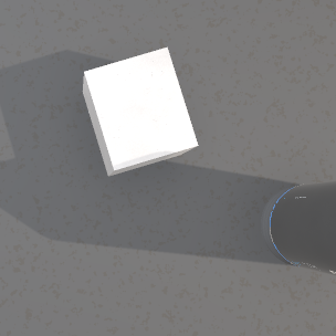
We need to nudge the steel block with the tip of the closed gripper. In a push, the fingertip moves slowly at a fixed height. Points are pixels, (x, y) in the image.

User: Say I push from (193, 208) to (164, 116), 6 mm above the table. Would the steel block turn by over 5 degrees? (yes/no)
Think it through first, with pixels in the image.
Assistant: In the image, it goes mostly up.
The center of mass is at (135, 116). Projected to the push's height, it's at (132, 121).
The push's line passes right of the center of mass.
Pushing up, right of the center of mass, turns it counterclockwise.
Answer: yes
